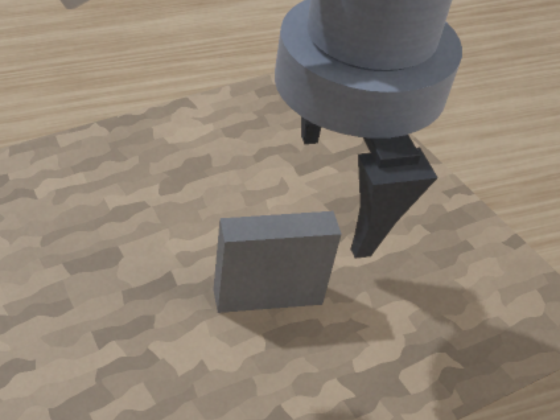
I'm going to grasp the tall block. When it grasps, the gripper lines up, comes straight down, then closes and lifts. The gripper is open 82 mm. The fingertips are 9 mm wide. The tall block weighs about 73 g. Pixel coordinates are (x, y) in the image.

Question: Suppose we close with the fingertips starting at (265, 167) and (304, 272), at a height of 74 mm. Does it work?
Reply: No
